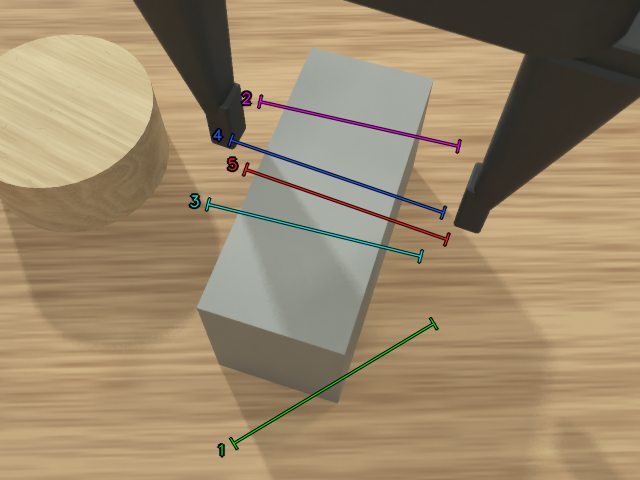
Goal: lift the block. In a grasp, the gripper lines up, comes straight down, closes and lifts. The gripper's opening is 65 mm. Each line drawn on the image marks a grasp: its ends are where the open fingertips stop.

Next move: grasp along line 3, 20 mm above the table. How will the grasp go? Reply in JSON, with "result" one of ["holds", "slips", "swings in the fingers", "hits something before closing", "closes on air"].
{"result": "holds"}
